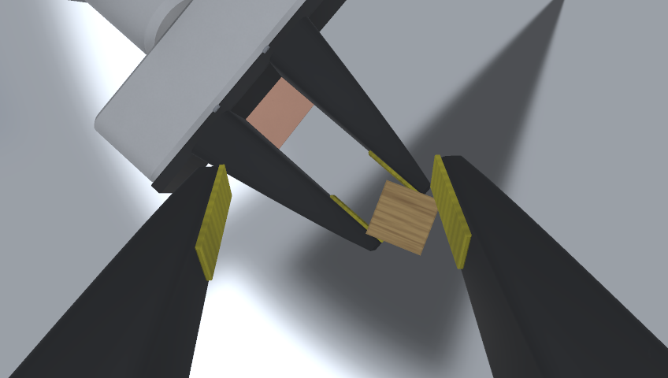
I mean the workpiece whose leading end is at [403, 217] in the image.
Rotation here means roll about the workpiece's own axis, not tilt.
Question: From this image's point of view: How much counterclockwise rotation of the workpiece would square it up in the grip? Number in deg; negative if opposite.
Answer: -20
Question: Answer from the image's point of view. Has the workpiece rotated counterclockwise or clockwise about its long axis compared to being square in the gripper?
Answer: Counterclockwise
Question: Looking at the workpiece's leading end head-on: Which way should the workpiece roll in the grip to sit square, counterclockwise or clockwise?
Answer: Clockwise
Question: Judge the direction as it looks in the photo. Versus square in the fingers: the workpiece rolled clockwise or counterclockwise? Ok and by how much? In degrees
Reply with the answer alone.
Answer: 20 deg counterclockwise
